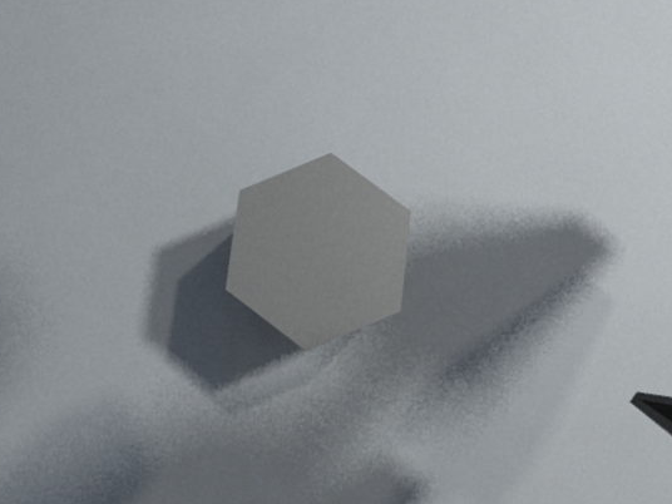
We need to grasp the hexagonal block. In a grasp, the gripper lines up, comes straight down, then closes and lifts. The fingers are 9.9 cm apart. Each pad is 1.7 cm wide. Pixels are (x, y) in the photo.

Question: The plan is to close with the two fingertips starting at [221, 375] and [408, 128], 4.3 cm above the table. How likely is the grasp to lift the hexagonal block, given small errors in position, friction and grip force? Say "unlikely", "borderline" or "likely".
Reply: borderline
